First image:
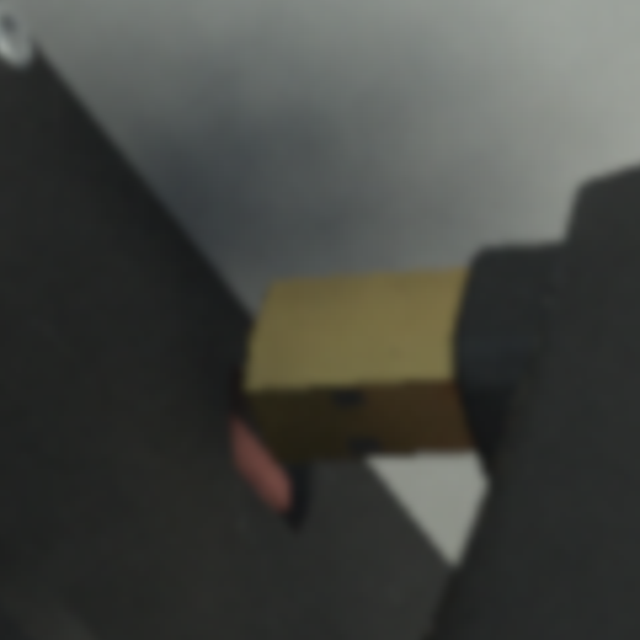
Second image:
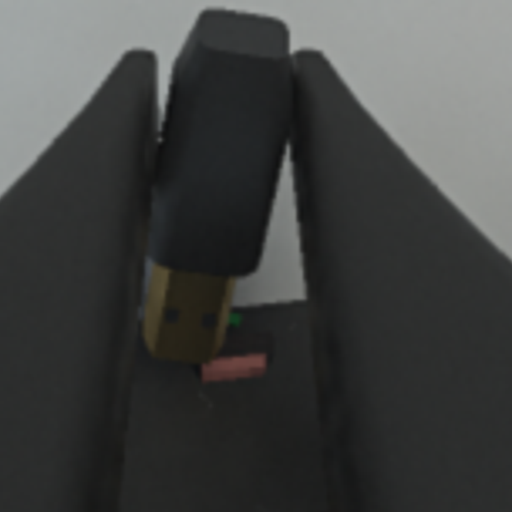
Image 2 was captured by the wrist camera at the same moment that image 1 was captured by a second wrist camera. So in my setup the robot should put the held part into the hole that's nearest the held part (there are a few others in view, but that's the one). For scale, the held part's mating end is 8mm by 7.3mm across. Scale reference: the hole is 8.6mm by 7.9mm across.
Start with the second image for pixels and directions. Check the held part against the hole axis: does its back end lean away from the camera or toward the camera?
Toward
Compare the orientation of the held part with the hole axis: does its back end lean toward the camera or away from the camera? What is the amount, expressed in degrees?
Toward, 15 degrees
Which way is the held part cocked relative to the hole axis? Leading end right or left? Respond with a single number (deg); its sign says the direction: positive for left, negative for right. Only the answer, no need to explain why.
16
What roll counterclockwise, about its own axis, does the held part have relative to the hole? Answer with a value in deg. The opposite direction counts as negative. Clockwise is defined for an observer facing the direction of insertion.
0
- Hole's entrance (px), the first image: [270, 453]
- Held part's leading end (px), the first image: [271, 379]
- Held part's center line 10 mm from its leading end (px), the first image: [446, 369]
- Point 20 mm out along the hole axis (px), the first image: [582, 302]
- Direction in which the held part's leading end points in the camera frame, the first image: [-0.97, 0.09, 0.22]
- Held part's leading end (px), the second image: [182, 336]
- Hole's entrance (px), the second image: [232, 356]
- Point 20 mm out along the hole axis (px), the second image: [205, 170]
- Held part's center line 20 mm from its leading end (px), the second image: [215, 172]
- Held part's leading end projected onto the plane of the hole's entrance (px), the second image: [186, 363]
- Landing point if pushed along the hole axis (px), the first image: [225, 402]
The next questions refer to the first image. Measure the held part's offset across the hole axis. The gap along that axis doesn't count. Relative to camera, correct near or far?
Far
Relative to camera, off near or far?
Near
